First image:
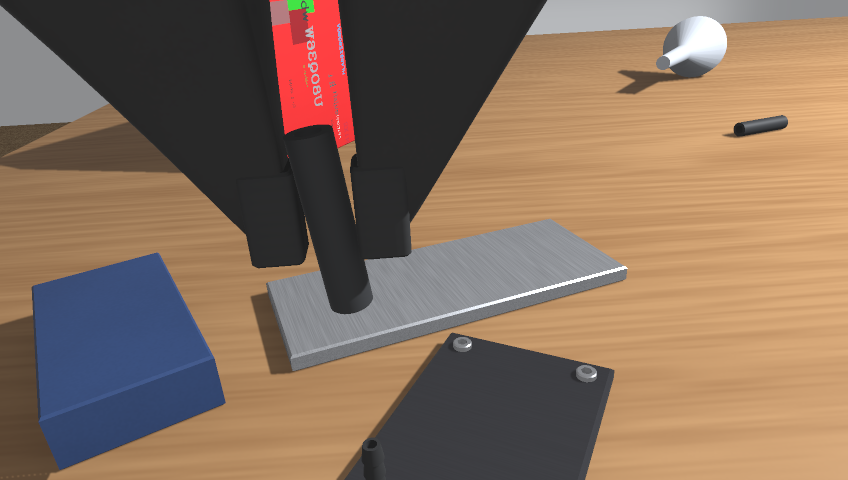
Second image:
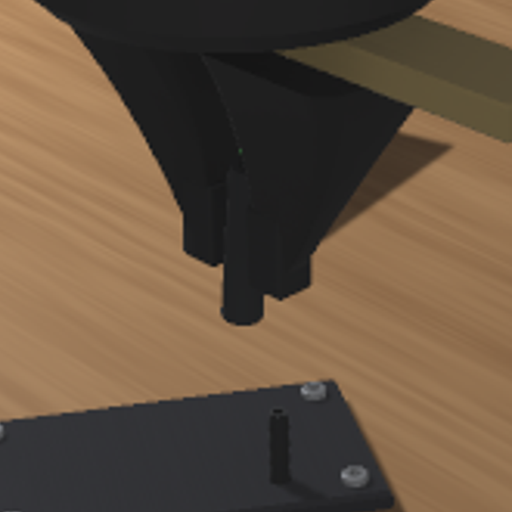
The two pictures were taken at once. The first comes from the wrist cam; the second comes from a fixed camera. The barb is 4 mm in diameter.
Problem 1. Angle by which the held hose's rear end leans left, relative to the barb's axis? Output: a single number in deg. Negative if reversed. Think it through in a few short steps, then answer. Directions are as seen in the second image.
Leading end at [241, 315]
20 mm back along its center line: [248, 215]
If it were straight, that would be at [238, 210]
The difference has a component of 9.3 px right
At about 5.92 px/mm, that's 9.3 / 5.92 = 1.6 mm
Its rear end leans asin(1.6 / 20) = 5° that way, so its leading end points left
Answer: -5

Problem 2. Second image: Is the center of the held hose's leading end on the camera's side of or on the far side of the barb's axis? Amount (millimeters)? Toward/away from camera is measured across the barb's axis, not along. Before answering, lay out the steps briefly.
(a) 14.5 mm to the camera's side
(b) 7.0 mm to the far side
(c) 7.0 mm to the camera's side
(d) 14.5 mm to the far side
The second image: leading end at [241, 315], barb at [278, 412]
The first image: leading end at [352, 302], barb at [371, 444]
Let g be the gap along the axis, d the offset away from the second image's camera, and s the offset to the right in the second image
s ≈ -5.9 mm
In the second image it looks 16.3 mm out along the axis: 0.86 g + 0.51 d = 16.3
In the first image it looks 22.8 mm out along the axis: 0.71 g - 0.51 d - 0.48 s = 22.8
Solving: g = 23.1 mm, d = -7.0 mm
Answer: c

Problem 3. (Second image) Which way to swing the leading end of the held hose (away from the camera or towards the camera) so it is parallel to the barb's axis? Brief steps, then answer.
Leading end at [241, 315]
20 mm back along its center line: [248, 215]
If it were straight, that would be at [238, 210]
The difference has a component of 4.3 px towards the camera
At about 2.62 px/mm, that's 4.3 / 2.62 = 1.6 mm
Its rear end leans asin(1.6 / 20) = 5° that way, so its leading end points away from the camera
Answer: towards
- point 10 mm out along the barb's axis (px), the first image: [365, 398]
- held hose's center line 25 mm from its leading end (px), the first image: [315, 162]
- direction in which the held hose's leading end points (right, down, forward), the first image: [0.16, 0.88, 0.44]
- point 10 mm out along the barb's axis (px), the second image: [277, 362]
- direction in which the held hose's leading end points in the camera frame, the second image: [-0.03, 0.91, 0.41]
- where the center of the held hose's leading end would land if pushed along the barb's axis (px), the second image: [245, 433]
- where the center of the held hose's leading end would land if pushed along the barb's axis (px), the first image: [365, 408]
